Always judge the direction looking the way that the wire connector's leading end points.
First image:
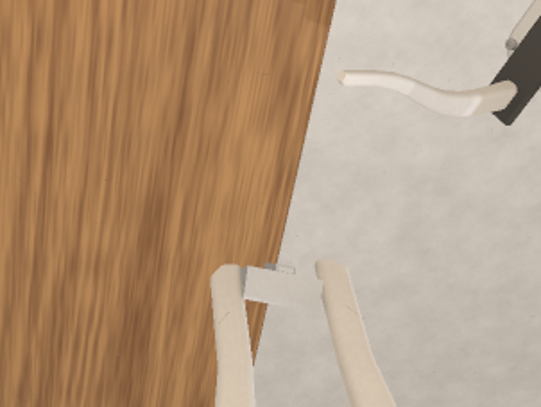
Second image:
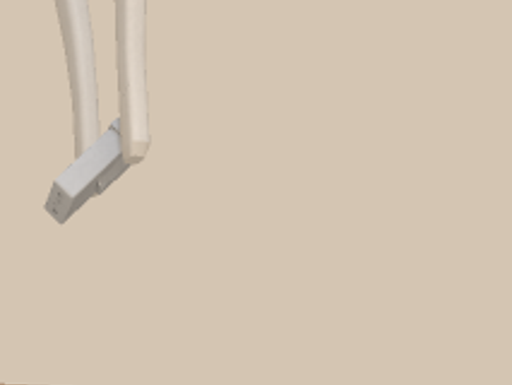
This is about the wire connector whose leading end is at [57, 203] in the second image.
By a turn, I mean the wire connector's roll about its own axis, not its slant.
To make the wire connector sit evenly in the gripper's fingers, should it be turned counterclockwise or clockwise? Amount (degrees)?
Counterclockwise, 13°
